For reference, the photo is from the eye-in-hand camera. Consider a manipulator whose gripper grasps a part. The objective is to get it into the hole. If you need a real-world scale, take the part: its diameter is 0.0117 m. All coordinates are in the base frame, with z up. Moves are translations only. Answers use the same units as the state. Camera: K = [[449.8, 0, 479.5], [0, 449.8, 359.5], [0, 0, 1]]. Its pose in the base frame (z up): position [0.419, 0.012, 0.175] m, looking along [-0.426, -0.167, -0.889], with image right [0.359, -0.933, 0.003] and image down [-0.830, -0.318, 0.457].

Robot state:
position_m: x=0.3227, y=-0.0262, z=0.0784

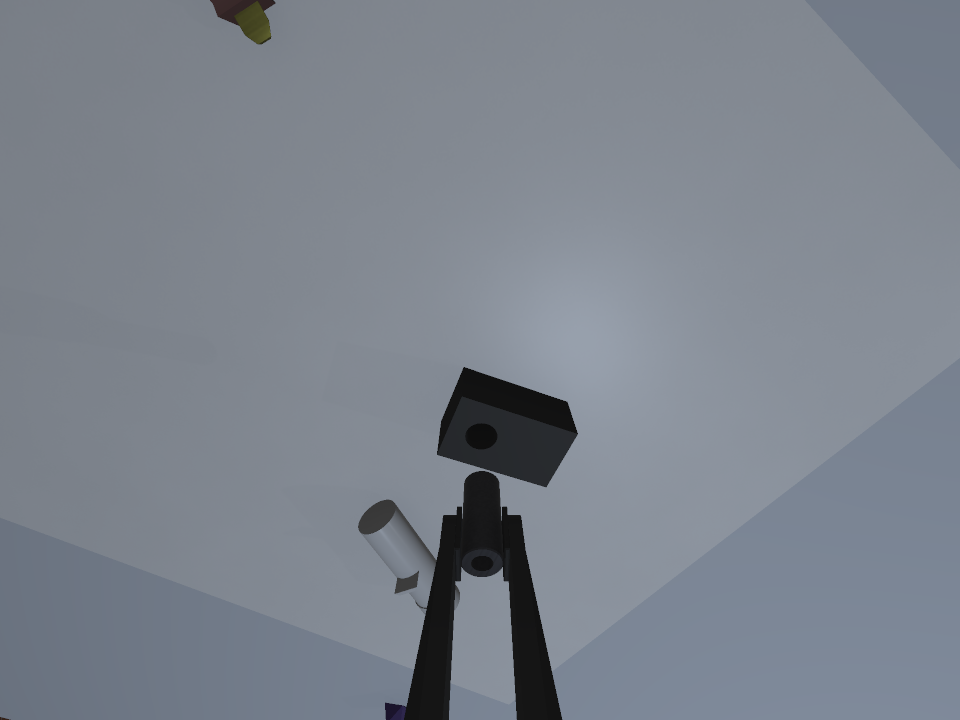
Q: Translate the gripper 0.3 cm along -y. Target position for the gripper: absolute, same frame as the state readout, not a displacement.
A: x=0.3227, y=-0.0292, z=0.0784
